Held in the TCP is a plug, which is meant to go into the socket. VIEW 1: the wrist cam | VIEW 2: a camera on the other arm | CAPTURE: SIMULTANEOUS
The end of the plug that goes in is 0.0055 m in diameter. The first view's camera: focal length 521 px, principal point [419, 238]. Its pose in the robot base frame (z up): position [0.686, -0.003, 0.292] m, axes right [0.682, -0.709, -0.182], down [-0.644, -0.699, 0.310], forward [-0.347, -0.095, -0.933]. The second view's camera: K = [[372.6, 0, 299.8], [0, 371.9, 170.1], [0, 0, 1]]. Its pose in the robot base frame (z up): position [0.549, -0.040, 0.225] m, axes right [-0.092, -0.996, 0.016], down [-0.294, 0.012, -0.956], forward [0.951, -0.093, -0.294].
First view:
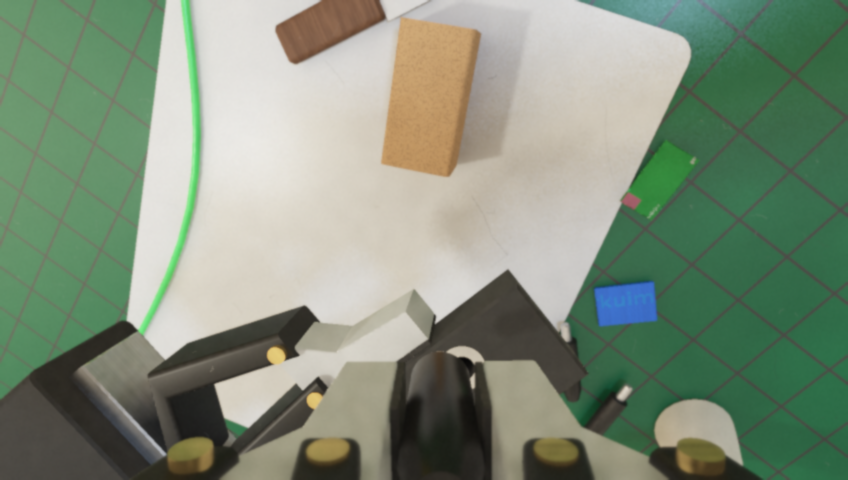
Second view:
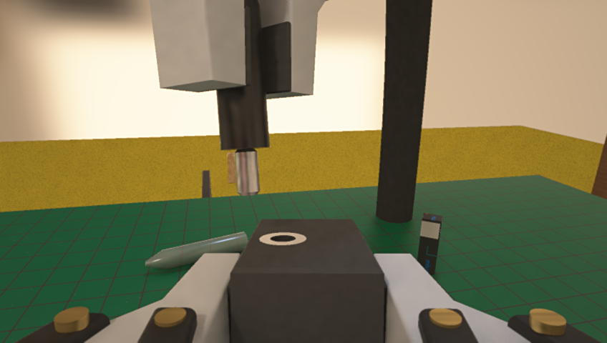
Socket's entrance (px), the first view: [461, 368]
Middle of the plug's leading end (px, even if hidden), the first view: [440, 362]
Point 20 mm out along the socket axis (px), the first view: [466, 409]
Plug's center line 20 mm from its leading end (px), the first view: [440, 398]
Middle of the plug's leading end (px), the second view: [248, 194]
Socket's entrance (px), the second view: [282, 238]
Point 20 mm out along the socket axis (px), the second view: [282, 155]
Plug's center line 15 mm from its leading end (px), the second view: [244, 131]
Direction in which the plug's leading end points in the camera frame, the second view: [0.07, 1.00, 0.04]
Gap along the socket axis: 10.7 mm
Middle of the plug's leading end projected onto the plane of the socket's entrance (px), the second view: [249, 238]
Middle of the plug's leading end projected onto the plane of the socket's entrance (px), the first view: [440, 344]
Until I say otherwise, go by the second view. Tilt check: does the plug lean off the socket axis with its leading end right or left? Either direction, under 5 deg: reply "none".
none
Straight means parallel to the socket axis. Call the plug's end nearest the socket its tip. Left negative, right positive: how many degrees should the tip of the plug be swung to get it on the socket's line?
-3°
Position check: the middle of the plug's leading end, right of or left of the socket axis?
Left
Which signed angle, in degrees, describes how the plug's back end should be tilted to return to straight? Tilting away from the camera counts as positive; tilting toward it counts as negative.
-3°
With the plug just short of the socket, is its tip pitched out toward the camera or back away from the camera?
Out toward the camera
